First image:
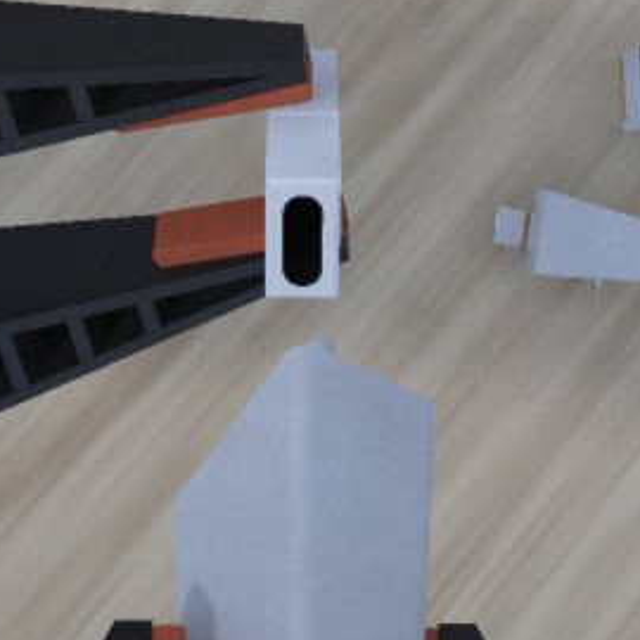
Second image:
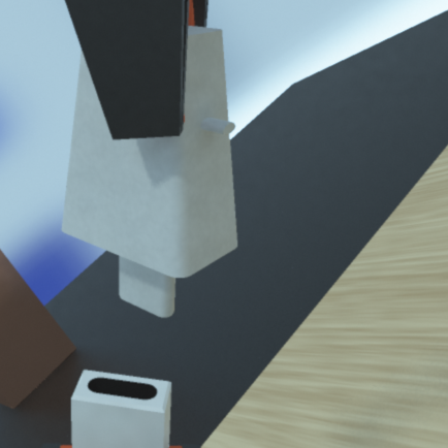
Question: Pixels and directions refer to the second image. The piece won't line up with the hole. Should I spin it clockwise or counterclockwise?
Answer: Spin it 30° counterclockwise.

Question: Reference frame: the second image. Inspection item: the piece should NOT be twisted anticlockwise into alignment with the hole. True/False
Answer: False

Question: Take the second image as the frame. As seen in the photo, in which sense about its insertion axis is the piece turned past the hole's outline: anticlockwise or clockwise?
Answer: clockwise

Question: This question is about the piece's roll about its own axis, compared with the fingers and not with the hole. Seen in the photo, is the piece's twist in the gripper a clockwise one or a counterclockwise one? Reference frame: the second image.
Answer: It's a clockwise twist.

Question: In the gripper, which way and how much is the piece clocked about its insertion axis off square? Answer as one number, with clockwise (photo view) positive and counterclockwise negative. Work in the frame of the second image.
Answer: 30°

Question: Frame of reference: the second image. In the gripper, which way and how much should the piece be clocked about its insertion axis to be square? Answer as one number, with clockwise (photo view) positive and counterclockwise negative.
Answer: -30°

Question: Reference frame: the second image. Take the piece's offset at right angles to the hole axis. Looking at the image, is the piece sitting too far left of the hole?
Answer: No
